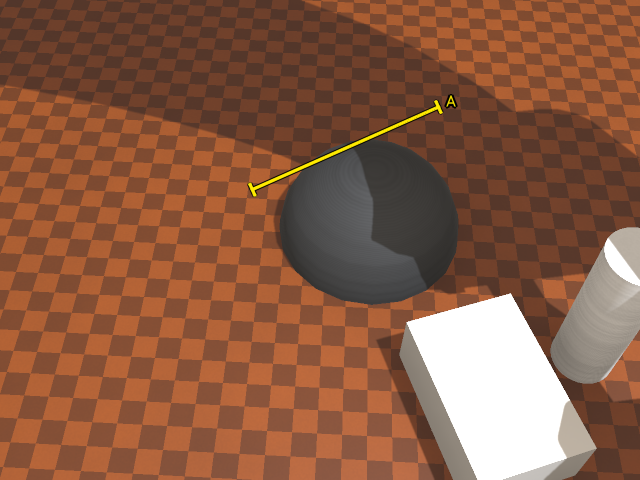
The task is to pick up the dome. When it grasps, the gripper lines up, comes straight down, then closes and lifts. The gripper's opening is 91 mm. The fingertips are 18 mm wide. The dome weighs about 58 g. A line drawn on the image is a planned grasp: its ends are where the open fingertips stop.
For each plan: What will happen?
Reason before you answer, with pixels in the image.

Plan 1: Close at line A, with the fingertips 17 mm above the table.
Open fingertips: [252, 189] and [438, 107]
Way in: clear.
The fingers overlap it by 12 mm from their tips.
They meet a corner or a slope.
That's too steep for friction to hold.
Answer: It slips out as the fingers close.
